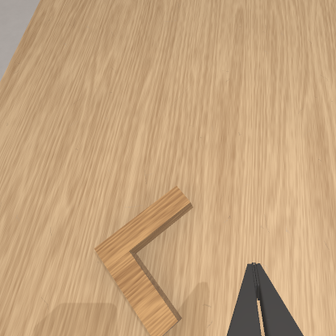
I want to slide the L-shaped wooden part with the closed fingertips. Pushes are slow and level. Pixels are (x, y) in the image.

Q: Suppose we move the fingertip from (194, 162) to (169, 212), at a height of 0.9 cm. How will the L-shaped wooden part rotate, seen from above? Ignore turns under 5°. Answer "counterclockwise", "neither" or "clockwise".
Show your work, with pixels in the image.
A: In the image, it goes mostly down.
The center of mass is at (146, 254).
The push's line passes through the center of mass.
Pushing down, through the center of mass, slides it with almost no turn.
Answer: neither
